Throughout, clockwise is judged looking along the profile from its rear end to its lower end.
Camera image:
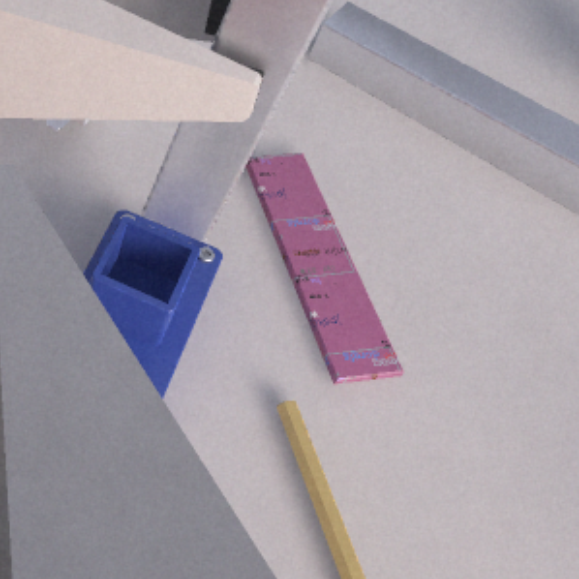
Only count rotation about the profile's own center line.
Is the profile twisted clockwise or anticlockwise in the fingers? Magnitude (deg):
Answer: 0°
